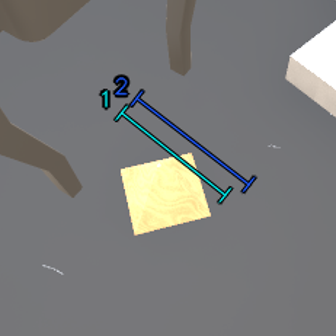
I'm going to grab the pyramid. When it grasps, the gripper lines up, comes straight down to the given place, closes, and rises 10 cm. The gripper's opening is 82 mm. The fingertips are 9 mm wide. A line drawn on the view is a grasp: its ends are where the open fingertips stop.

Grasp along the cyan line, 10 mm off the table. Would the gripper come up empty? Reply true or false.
true
